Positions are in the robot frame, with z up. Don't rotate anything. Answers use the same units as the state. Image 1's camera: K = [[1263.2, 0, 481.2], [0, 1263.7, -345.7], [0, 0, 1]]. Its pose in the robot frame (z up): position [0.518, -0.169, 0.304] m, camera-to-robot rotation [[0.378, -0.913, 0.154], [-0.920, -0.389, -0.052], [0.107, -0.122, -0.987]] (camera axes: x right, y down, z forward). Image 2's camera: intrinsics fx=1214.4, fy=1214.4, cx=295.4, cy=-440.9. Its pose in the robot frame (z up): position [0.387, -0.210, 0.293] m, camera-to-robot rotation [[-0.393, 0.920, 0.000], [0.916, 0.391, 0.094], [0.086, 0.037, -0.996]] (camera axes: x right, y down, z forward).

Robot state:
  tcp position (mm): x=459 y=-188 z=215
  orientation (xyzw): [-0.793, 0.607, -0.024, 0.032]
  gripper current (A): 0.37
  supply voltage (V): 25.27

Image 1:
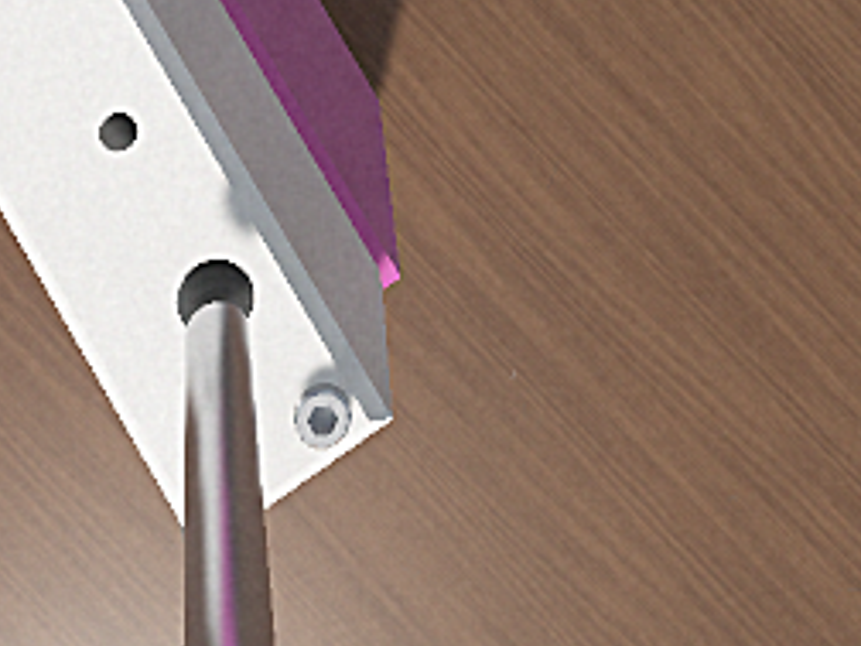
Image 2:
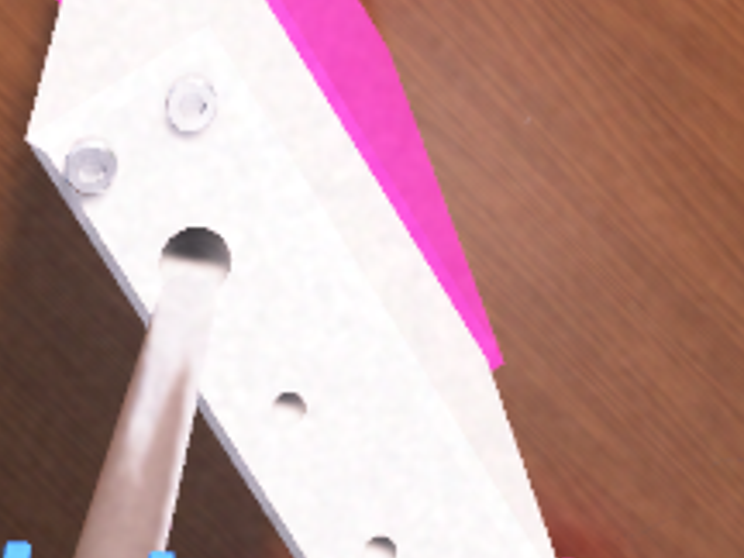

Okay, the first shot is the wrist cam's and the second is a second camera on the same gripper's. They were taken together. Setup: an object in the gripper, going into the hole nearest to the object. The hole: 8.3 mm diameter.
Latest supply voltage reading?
25.27 V
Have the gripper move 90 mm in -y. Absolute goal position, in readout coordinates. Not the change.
x=459 y=-278 z=215
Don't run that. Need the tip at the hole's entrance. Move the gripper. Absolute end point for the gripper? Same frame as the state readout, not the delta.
x=459 y=-187 z=208
